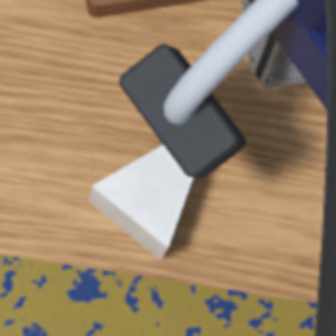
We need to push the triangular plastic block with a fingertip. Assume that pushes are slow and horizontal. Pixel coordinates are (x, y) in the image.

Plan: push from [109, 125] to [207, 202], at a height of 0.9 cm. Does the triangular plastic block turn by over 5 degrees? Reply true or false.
true
